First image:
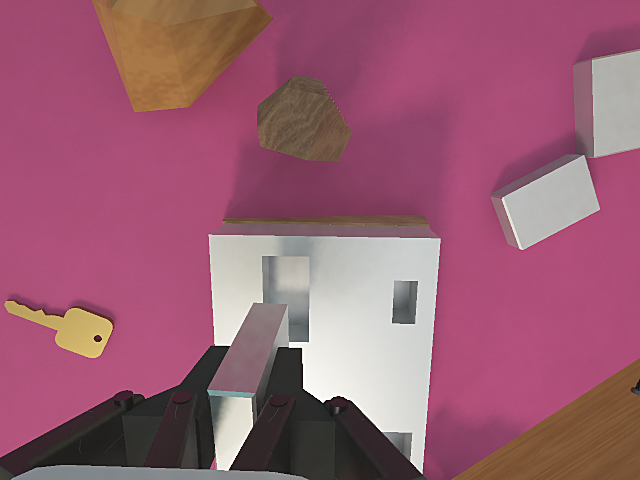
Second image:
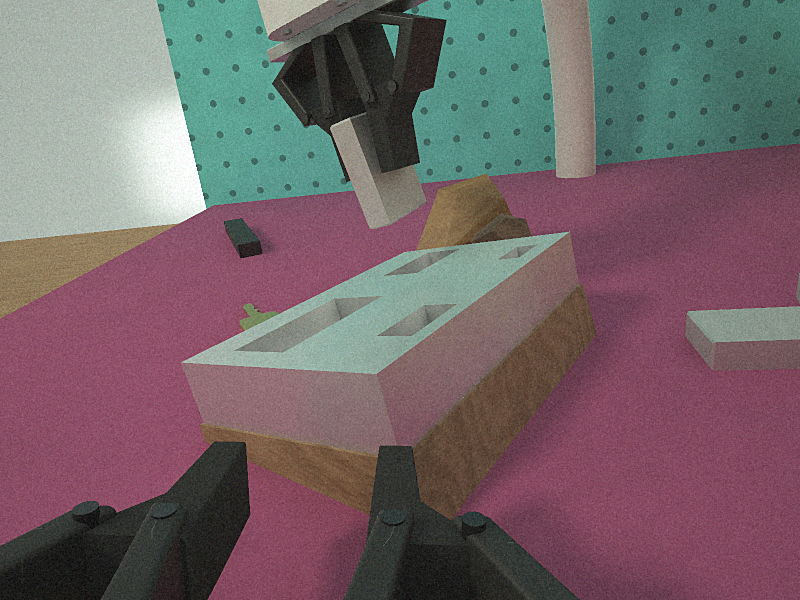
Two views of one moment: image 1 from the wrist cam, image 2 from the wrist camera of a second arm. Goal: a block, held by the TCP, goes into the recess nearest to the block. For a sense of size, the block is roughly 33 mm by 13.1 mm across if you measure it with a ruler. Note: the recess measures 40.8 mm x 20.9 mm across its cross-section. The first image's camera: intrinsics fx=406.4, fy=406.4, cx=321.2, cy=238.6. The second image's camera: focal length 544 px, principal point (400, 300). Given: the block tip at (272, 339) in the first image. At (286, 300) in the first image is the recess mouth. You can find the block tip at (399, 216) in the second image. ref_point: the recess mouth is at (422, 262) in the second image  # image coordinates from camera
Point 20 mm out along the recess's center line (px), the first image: (280, 318)
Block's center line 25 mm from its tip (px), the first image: (257, 382)
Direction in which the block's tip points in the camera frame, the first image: [0.09, -0.33, 0.94]
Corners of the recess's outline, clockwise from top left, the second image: (383, 276), (427, 252), (459, 248), (416, 273)
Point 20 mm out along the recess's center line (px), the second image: (413, 223)
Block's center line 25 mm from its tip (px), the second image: (381, 167)
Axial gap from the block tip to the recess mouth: 25.9 mm
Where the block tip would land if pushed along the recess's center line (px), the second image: (412, 266)
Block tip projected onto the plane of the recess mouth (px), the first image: (281, 313)

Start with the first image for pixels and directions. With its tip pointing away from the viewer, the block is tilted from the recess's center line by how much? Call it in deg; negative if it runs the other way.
-7

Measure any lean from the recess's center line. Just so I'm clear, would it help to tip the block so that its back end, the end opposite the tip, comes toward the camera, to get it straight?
Yes

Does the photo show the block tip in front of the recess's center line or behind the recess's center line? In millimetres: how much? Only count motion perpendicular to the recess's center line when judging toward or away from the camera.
6.7 mm behind

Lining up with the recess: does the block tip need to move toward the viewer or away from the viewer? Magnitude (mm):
6.7 mm toward

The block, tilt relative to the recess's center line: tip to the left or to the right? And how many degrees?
2 degrees right

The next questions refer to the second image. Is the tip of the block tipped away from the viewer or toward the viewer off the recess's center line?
Away
